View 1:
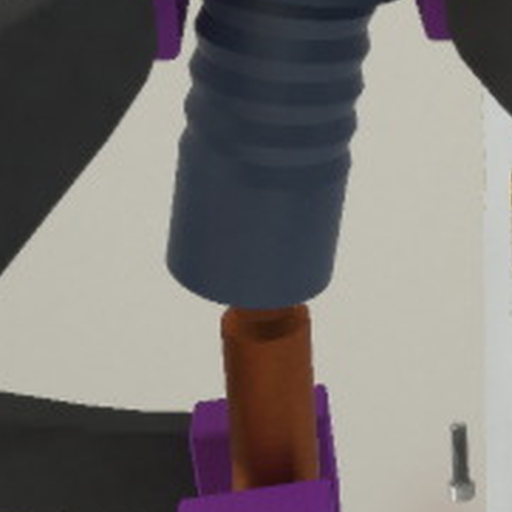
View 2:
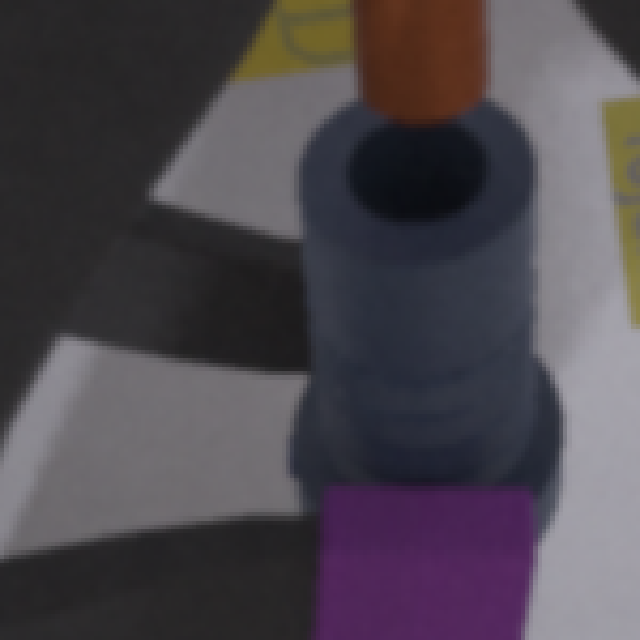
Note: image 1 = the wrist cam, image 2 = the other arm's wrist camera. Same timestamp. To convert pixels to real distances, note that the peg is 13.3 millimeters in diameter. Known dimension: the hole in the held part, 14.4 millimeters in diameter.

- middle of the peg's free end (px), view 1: (264, 304)
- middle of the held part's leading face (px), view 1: (249, 264)
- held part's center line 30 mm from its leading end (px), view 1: (277, 69)
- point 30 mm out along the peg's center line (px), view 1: (251, 113)
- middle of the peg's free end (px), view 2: (425, 98)
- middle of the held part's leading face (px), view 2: (417, 168)
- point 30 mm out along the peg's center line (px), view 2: (437, 329)
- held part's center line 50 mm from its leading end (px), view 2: (430, 453)
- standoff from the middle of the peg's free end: 7.3 mm
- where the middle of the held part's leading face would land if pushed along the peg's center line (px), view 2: (414, 108)
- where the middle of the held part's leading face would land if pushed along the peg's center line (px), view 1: (253, 309)
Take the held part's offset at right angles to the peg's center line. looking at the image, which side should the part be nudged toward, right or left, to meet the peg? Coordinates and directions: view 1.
right
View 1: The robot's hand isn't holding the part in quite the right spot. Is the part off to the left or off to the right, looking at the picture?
It's off to the left.
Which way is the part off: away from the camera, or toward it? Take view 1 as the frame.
toward
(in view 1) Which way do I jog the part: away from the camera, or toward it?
away
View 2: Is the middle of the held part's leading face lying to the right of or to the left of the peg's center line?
left
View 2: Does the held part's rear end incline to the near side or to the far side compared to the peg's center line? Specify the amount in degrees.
far side, 11.2°
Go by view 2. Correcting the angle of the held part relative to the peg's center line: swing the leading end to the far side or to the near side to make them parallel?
far side
